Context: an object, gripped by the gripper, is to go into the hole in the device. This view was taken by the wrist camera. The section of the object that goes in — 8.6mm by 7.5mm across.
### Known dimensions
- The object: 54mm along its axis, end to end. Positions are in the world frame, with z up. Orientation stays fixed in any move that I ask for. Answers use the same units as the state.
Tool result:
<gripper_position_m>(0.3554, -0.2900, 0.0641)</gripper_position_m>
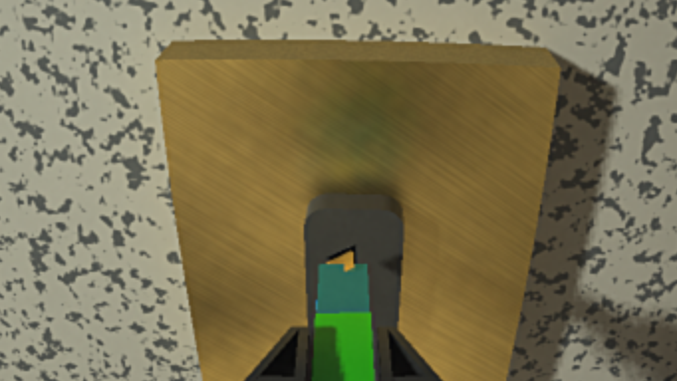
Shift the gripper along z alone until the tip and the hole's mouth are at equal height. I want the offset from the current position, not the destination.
(0.0000, 0.0000, -0.0092)
